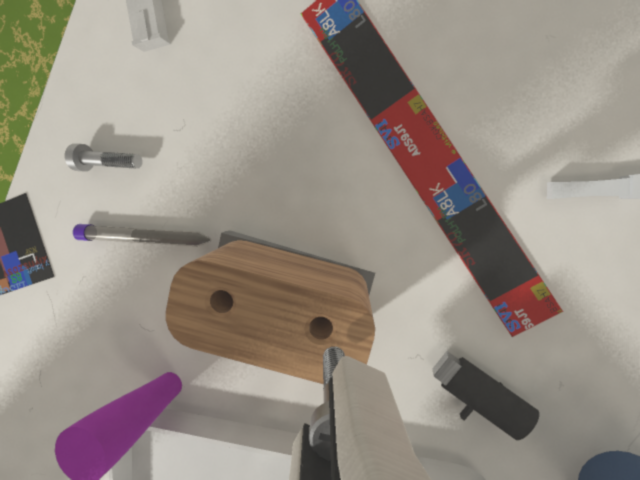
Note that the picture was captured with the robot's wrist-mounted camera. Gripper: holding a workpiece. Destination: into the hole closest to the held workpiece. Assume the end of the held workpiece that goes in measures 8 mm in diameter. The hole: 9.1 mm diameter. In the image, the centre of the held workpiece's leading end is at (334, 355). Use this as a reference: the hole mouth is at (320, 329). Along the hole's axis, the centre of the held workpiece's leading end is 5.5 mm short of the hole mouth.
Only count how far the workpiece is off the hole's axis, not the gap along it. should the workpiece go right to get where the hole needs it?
no
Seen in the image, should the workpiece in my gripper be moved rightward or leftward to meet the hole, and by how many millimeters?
Leftward, 6.0 mm
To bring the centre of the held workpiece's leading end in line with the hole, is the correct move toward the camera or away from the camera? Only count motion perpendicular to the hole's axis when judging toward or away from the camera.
toward
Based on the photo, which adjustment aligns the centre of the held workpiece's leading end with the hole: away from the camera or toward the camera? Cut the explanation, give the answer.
toward
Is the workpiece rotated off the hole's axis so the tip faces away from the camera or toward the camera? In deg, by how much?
toward, 5°
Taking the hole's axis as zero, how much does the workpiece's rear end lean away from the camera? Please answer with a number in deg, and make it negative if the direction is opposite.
5
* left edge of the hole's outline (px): (308, 327)
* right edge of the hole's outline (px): (332, 331)
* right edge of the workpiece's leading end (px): (344, 356)
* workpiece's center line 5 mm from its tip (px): (334, 363)
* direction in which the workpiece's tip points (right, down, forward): [0.00, -0.23, 0.97]
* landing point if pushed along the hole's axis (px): (334, 349)
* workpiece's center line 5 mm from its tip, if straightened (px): (333, 362)
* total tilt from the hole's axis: 7°
